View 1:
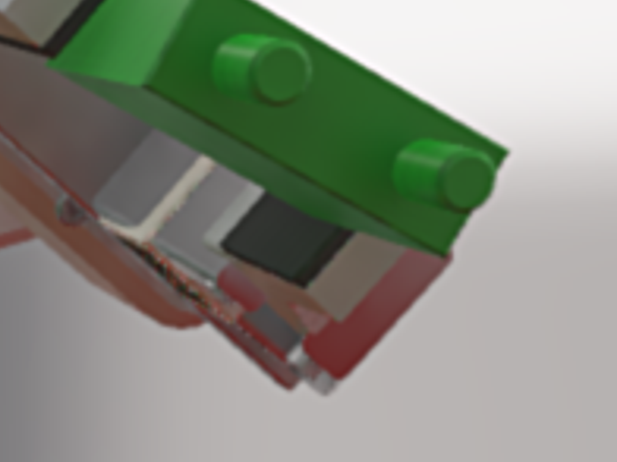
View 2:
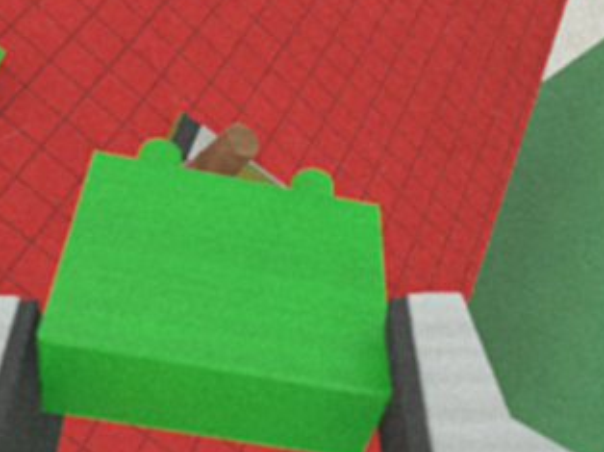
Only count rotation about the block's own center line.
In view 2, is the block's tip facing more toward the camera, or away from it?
away

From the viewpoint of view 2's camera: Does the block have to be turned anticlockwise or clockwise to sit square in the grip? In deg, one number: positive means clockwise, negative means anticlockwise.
-12

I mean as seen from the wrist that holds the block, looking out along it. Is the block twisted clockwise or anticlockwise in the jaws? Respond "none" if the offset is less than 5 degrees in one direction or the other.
clockwise

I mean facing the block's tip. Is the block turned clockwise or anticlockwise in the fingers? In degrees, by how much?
anticlockwise, 12 degrees
